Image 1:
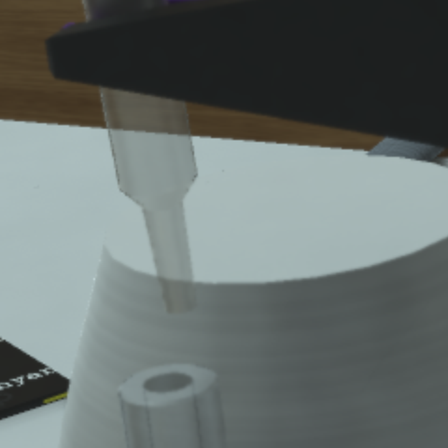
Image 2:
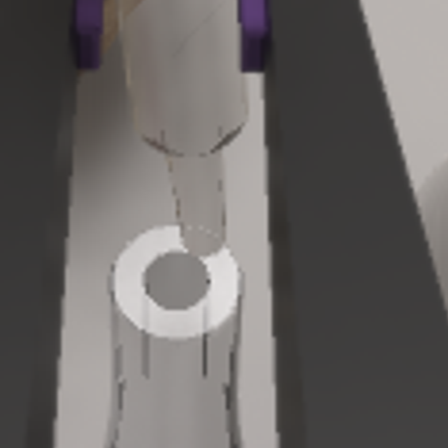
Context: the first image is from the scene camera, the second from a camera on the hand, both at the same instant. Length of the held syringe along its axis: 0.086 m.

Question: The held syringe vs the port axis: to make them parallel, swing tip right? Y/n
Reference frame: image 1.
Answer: no

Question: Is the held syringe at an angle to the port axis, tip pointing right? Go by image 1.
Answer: yes

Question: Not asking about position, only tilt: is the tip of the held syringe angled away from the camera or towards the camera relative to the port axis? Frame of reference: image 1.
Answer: away

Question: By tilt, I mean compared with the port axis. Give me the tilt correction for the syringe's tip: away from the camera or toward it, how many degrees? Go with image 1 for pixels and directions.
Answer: Toward the camera, 4.3°

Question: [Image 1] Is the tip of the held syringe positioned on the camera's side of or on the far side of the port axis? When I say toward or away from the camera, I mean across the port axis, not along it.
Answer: far side

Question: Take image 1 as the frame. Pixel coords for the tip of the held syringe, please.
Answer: [181, 306]

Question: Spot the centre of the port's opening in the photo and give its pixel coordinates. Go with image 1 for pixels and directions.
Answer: [167, 382]

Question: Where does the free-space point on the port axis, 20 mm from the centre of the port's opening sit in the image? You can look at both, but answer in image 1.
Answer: [146, 230]

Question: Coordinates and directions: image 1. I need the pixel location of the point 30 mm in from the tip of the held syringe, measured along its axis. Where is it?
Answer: [139, 78]

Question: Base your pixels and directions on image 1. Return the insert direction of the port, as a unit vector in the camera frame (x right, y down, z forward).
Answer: [0.16, 0.92, 0.35]

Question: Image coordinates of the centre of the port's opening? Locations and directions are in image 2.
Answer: [176, 280]

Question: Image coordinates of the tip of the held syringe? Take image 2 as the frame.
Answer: [203, 238]

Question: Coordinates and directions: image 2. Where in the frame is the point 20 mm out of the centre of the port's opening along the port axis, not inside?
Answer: [178, 138]

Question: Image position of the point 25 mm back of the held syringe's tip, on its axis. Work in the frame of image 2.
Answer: [182, 40]

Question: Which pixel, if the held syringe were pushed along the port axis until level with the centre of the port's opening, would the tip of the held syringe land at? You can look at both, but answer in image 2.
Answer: [201, 300]

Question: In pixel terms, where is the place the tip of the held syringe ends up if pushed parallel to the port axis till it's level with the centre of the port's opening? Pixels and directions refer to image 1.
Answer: [190, 376]
